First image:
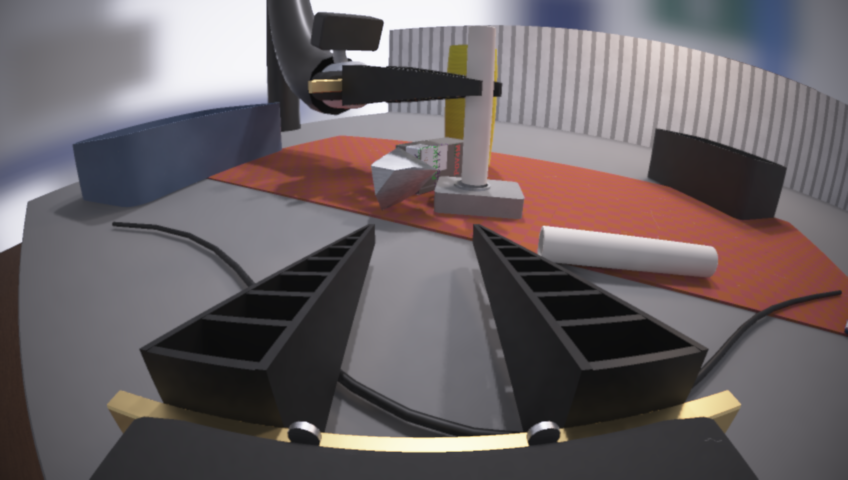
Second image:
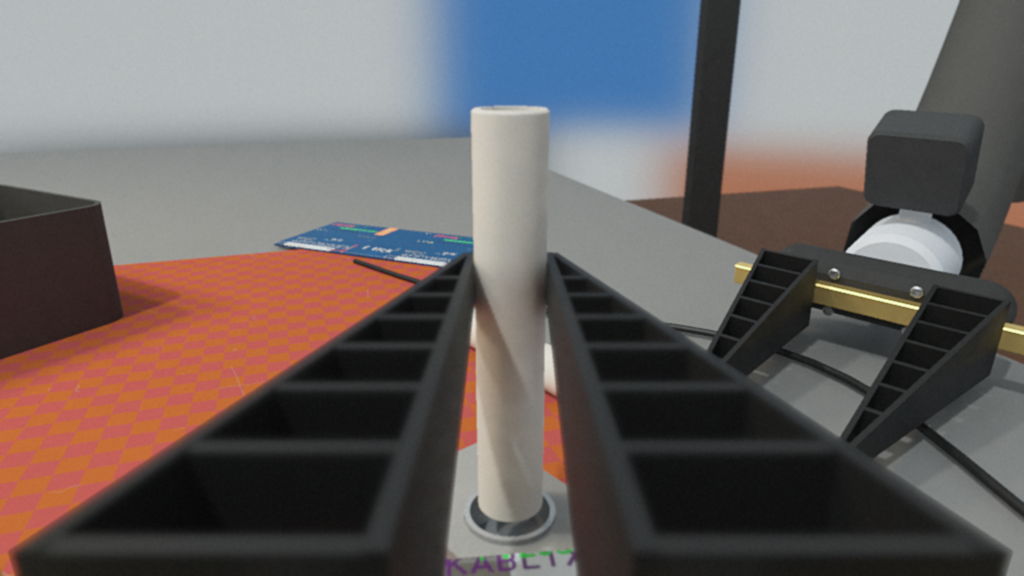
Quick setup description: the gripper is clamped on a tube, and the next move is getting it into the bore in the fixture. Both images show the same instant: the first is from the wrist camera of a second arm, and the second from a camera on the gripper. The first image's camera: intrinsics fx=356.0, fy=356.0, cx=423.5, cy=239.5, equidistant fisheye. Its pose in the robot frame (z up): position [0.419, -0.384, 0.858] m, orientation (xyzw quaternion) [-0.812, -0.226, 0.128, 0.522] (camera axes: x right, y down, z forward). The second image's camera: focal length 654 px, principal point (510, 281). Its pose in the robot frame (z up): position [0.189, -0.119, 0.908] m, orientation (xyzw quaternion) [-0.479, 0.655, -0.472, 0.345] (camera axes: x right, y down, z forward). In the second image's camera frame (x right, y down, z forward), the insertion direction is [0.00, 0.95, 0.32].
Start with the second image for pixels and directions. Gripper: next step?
It's lined up and straight, so slide it straight in.

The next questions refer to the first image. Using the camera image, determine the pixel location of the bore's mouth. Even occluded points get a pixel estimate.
(472, 183)

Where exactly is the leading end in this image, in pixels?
(474, 181)

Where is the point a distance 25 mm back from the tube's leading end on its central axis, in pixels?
(476, 145)

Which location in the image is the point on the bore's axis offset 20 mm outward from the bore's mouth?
(474, 155)

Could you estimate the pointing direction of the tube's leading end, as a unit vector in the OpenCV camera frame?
[-0.03, 0.91, 0.42]

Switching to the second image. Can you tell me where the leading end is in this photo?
(510, 500)

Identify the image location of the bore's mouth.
(509, 509)

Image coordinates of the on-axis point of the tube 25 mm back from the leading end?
(510, 420)

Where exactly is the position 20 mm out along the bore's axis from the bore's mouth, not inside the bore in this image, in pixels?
(509, 445)

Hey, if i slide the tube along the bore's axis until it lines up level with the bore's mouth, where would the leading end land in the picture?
(510, 505)

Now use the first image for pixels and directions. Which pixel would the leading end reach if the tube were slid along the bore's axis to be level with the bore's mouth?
(473, 184)
